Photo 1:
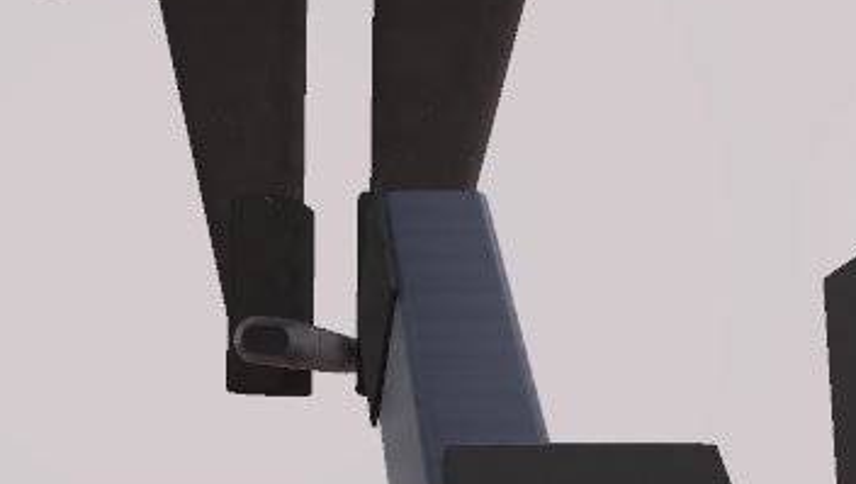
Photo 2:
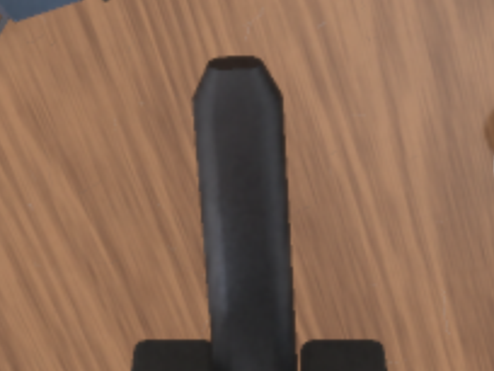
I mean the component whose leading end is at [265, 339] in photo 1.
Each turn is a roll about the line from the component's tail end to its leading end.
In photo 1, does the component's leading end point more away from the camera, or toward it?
toward

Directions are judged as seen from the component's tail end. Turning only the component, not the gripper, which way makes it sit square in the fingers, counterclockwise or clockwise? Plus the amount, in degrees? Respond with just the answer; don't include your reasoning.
4° clockwise
